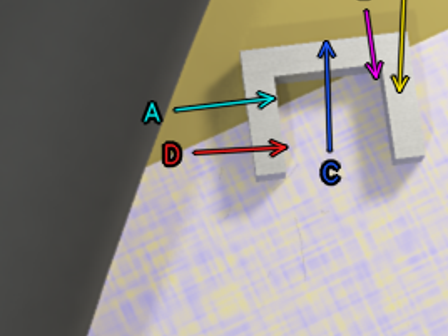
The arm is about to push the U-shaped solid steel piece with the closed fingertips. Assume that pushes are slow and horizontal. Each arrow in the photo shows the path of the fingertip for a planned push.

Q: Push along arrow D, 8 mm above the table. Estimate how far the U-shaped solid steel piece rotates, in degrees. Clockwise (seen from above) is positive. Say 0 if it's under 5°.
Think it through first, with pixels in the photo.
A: The push goes from [194, 152] to [284, 147].
In the photo, it goes mostly right.
The center of mass is at [329, 92].
The push's line passes below the center of mass.
Pushing right, below the center of mass, turns it counterclockwise.
Answer: -15
